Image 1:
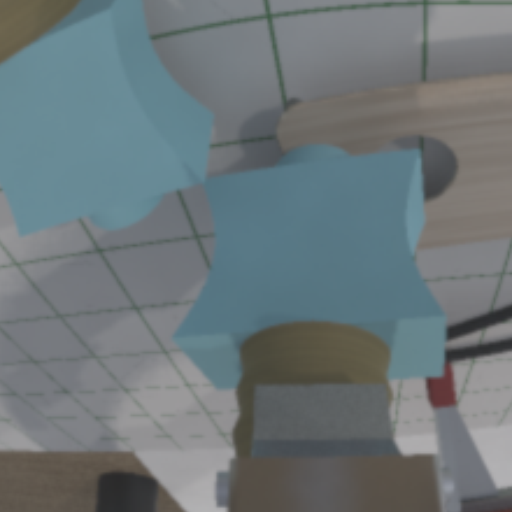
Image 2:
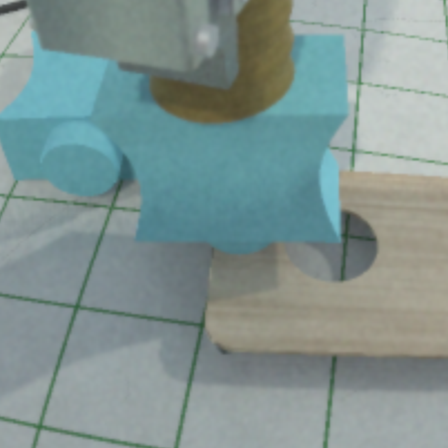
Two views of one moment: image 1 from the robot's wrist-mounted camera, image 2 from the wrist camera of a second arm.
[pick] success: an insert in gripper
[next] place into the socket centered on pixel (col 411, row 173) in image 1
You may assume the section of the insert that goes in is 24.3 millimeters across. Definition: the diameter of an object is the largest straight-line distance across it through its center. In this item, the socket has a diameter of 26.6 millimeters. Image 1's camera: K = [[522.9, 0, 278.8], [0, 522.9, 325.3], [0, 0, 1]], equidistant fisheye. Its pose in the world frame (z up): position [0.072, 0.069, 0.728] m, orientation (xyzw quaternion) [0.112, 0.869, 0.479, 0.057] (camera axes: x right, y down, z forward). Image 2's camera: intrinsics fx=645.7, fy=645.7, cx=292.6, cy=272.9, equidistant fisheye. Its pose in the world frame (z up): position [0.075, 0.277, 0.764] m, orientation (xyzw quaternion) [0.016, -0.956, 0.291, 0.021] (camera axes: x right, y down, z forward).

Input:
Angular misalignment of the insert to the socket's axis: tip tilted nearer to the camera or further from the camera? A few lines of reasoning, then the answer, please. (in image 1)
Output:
If it were straight, the insert would be seen about 41° from end-on
It's seen about 44° from end-on
Its tail end leans 44 - 41 = 3° further from the camera, so its tip points nearer to the camera
Final answer: Nearer
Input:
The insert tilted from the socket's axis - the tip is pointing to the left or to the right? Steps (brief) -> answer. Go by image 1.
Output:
Tip at [317, 176]
50 mm back along its center line: [315, 339]
If it were straight, that would be at [330, 333]
The difference has a component of 16.2 px to the left
At about 4.63 px/mm, that's 16.2 / 4.63 = 3.5 mm
Its tail end leans asin(3.5 / 50) = 4° that way, so its tip points to the right
Final answer: Right
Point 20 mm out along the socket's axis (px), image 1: [425, 225]
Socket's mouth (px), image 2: [331, 242]
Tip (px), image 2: [241, 220]
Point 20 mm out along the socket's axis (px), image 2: [339, 196]
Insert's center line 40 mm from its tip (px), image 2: [227, 120]
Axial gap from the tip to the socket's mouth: 1.0 mm
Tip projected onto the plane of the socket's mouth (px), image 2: [241, 223]
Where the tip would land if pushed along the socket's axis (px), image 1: [317, 173]
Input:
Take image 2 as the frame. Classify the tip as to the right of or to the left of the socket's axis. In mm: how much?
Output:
Left, 25.7 mm
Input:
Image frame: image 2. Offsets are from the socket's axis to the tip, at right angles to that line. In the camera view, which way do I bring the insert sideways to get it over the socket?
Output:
To the right
